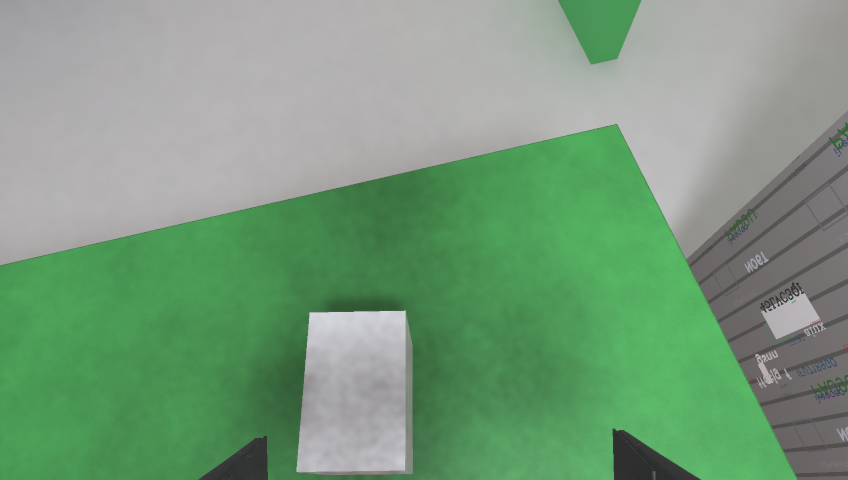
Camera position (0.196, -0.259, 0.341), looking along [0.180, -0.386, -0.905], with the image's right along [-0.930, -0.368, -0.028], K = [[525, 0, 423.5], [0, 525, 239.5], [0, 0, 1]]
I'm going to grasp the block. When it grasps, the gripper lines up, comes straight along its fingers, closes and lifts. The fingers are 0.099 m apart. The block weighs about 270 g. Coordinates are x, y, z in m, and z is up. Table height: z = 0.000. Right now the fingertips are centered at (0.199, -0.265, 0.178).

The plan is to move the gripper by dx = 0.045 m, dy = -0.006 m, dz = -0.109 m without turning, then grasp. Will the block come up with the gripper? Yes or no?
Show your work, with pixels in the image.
Open fingertips: (259, 425) and (459, 421)
Their height above the table: 0.069 m
Way in: clear.
The fingers overlap it by 0.010 m from their tips.
Width at the pads: 0.050 m
Once gripped, the pads press on it head-on.
Weight: about 270 g
Center of mass: (364, 397)
The pads can hold that.
Answer: Yes
